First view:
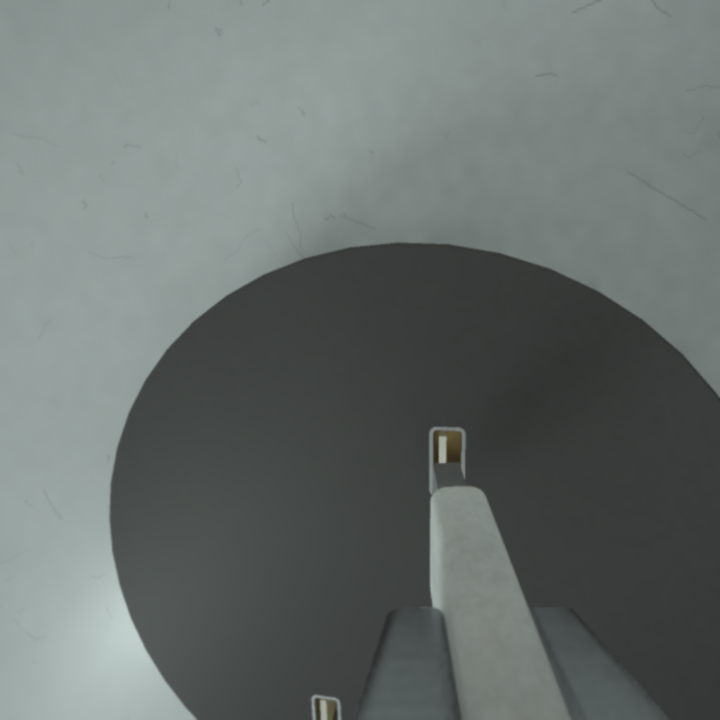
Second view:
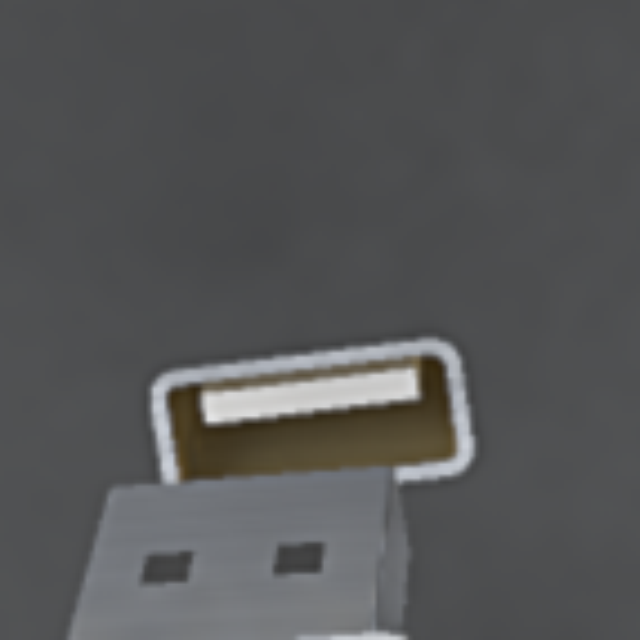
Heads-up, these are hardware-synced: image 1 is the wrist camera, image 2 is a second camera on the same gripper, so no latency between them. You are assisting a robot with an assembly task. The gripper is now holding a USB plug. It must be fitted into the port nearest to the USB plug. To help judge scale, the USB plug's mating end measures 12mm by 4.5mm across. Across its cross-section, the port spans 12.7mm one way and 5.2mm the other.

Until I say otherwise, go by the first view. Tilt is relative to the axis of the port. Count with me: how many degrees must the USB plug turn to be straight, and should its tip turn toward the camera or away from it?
4 degrees, away from the camera.

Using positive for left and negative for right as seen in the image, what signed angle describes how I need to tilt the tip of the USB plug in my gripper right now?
-9°

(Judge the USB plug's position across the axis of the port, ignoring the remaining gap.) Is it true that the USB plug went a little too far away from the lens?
Yes

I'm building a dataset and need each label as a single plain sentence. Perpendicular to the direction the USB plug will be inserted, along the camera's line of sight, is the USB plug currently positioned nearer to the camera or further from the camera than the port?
It is positioned further from the camera.
